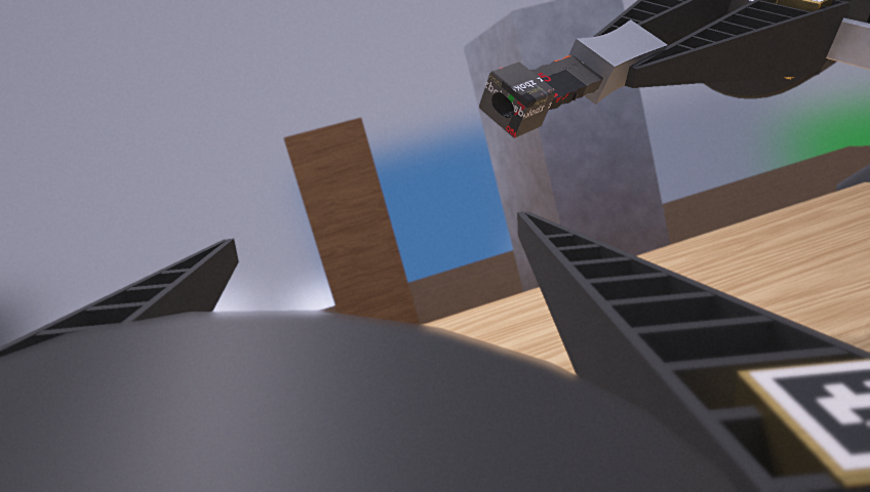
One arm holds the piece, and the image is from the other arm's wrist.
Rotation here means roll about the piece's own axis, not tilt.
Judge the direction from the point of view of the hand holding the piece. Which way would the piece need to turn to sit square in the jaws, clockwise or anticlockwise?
clockwise
